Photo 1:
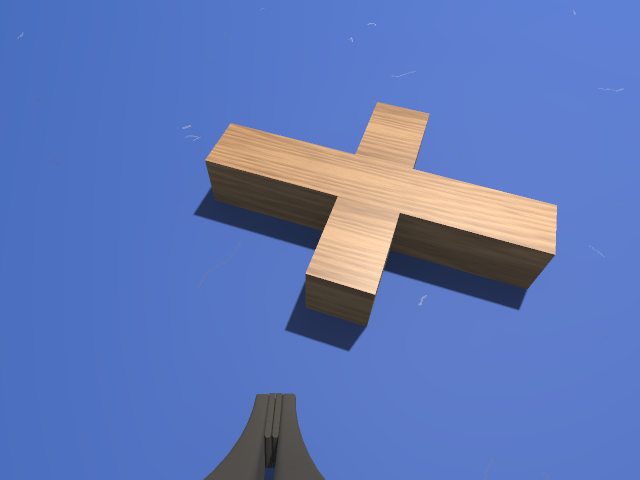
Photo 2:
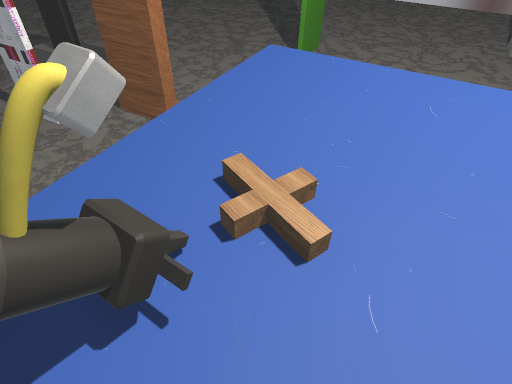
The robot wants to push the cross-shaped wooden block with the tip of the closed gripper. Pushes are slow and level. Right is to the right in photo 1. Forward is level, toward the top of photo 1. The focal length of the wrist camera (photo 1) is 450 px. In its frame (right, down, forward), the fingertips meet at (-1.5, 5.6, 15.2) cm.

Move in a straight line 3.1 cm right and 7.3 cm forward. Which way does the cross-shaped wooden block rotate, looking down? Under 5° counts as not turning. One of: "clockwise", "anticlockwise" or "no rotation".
no rotation
